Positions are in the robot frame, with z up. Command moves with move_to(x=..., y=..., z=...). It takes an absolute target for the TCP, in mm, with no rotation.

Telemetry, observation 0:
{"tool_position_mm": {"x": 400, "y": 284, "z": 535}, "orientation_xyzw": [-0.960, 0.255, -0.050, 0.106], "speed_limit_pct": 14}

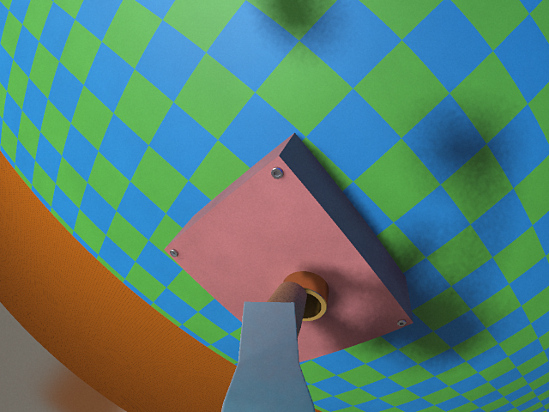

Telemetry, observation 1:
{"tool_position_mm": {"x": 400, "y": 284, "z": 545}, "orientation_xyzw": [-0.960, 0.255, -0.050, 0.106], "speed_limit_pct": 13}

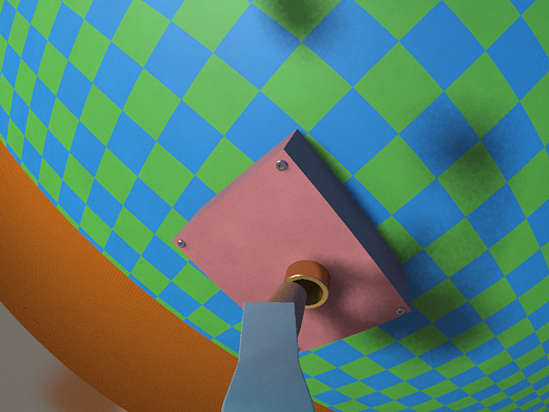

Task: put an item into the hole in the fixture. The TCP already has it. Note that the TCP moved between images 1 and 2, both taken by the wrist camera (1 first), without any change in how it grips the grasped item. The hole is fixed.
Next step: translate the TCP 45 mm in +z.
move_to(x=400, y=284, z=590)

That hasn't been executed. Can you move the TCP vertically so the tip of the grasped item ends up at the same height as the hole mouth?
move_to(x=400, y=284, z=534)
